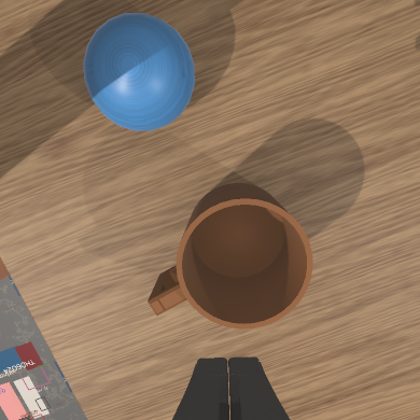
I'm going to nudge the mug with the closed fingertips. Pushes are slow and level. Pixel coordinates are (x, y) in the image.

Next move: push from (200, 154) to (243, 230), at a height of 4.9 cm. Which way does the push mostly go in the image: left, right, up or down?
down

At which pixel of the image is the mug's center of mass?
(233, 248)

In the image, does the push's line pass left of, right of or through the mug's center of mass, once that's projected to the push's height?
Right of it

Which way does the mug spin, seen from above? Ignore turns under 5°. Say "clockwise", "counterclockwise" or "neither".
clockwise
